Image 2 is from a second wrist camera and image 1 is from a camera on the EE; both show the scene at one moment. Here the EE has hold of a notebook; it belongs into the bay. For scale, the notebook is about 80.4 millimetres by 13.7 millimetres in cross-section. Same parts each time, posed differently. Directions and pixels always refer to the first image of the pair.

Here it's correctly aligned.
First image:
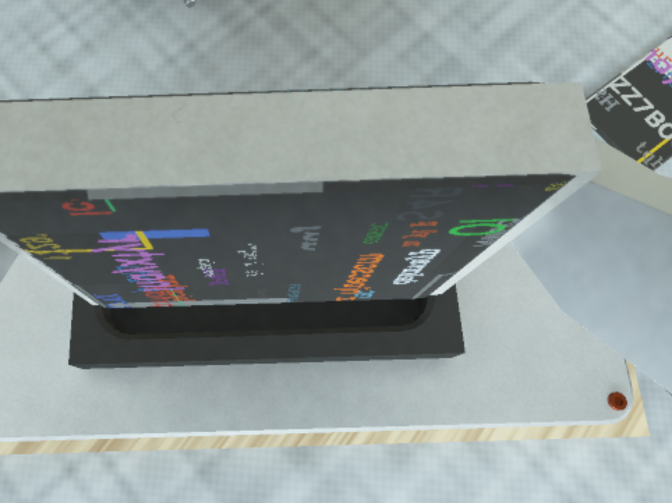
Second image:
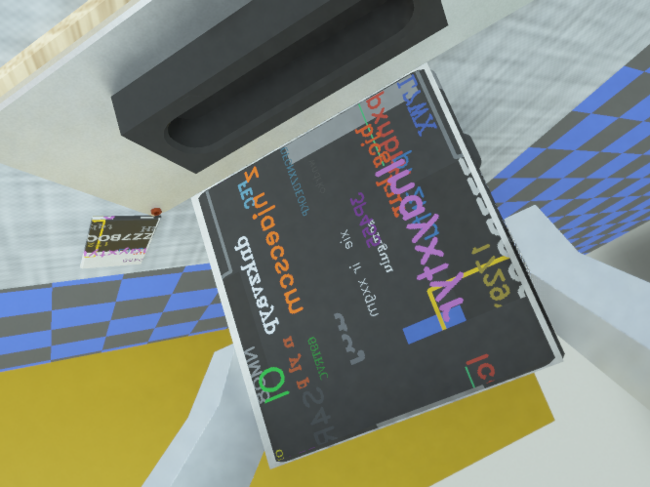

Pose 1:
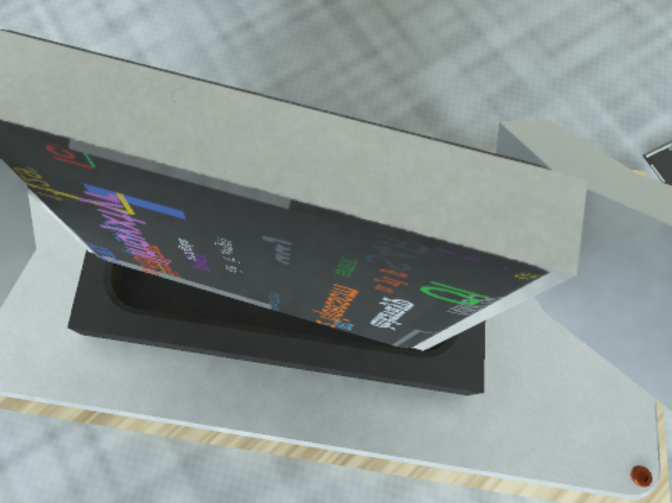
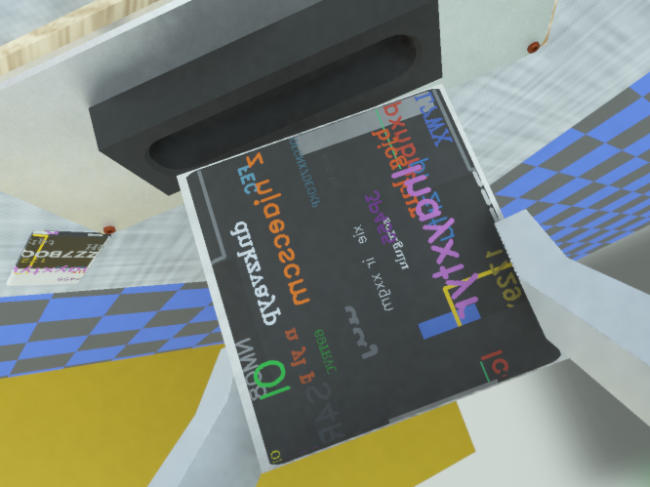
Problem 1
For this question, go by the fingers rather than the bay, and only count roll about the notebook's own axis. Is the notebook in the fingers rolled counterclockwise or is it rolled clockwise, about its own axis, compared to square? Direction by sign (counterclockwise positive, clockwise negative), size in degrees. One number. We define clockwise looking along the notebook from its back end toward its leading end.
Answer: -18

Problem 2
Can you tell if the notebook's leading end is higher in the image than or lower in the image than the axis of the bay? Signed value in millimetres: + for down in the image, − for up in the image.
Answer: -1

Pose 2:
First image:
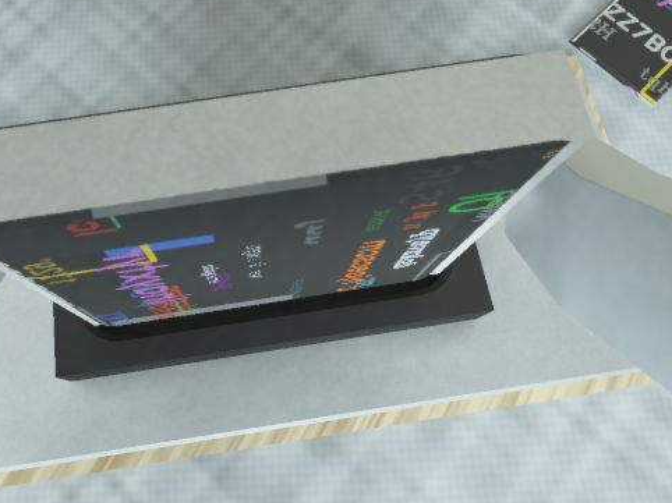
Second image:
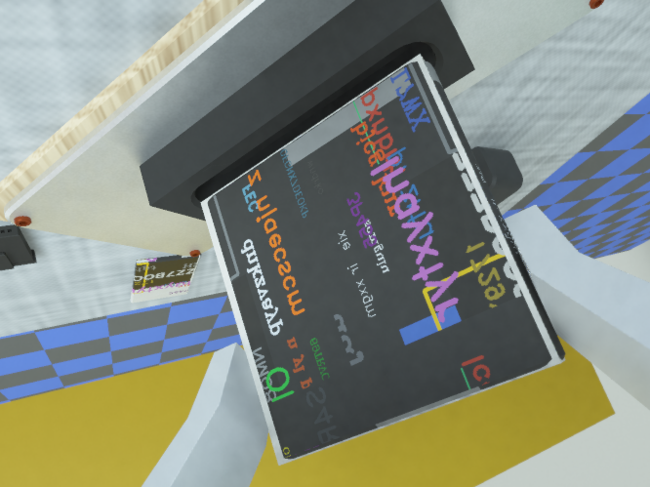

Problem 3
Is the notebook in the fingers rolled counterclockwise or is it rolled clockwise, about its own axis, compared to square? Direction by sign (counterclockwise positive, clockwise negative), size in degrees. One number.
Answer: 7

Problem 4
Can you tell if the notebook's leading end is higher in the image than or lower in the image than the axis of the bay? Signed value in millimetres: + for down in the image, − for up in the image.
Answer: 1

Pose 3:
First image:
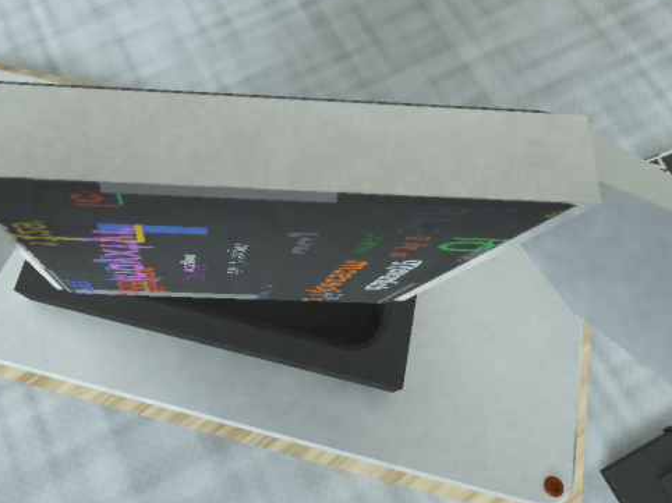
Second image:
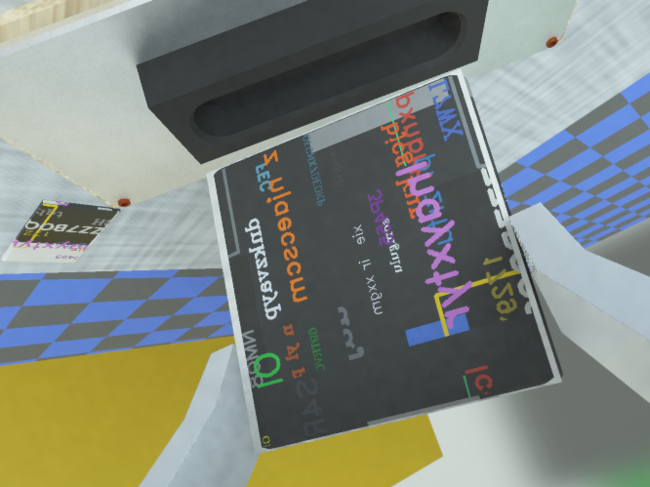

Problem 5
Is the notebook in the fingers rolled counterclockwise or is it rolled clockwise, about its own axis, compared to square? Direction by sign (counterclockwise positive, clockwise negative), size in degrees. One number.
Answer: -3

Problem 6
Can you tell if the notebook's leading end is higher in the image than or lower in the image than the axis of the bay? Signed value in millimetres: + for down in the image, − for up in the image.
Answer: 3

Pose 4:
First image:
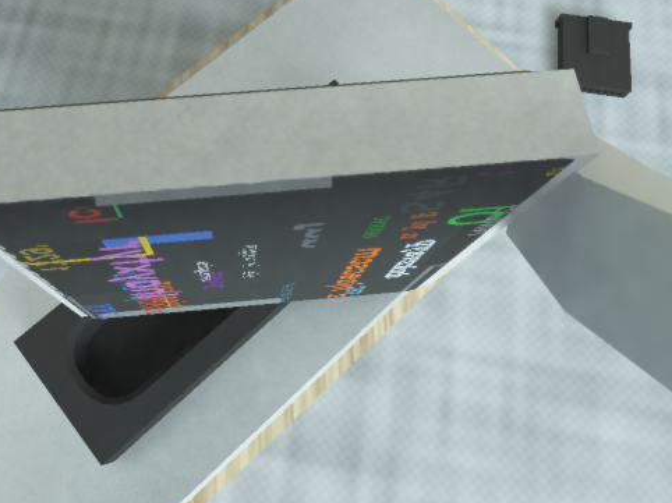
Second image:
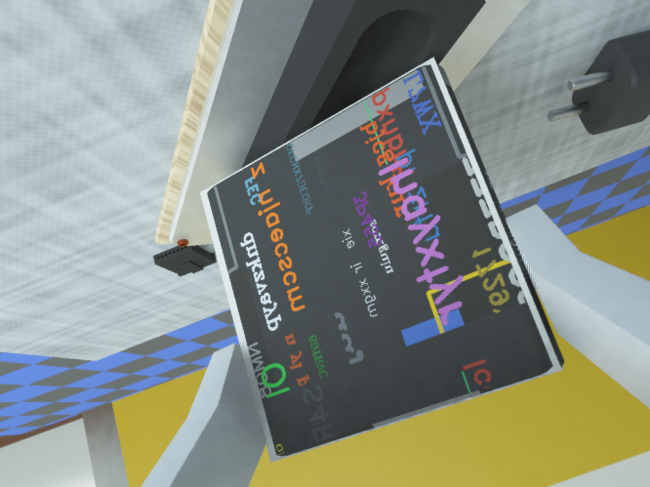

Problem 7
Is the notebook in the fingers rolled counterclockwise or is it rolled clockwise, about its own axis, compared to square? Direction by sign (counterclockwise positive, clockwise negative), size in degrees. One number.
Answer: 4

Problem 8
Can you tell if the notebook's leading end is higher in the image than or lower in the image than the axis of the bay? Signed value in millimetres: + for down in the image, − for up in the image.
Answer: 6
